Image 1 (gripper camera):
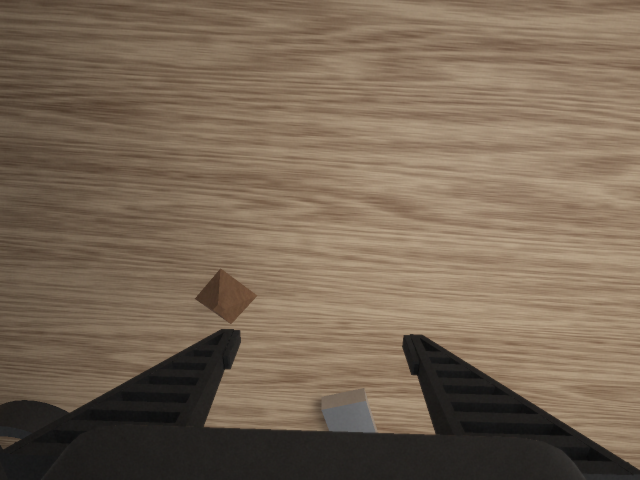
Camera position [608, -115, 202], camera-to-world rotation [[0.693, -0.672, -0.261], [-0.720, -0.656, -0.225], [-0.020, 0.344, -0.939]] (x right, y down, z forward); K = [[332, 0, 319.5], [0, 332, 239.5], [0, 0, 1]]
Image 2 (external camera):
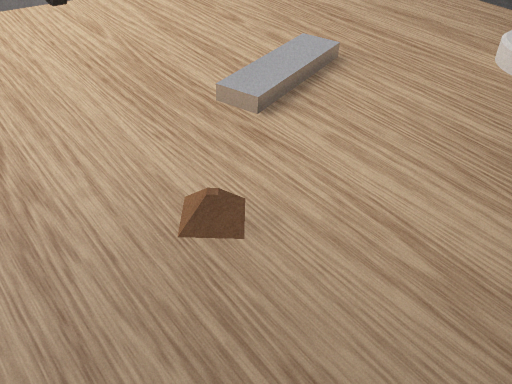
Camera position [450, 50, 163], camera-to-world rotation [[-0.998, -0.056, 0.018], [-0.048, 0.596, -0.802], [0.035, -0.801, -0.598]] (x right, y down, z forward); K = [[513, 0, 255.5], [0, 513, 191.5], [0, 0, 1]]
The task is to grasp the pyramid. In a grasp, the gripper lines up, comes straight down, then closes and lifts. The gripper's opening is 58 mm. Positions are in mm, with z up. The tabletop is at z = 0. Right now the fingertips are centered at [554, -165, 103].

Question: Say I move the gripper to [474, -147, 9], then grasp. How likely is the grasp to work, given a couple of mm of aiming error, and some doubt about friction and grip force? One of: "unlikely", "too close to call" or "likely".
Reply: unlikely
